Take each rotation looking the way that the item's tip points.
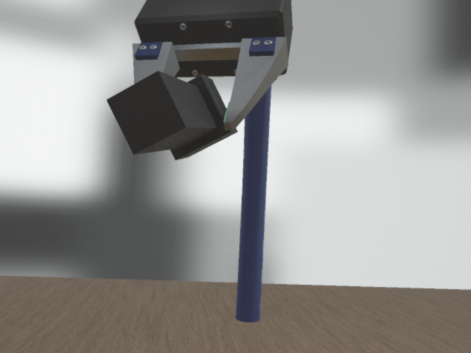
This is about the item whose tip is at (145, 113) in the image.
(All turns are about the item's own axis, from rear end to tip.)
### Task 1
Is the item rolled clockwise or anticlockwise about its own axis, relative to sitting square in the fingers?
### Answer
clockwise

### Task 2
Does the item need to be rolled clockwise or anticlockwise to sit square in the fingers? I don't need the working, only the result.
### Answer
anticlockwise

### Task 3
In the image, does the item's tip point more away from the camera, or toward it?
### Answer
toward
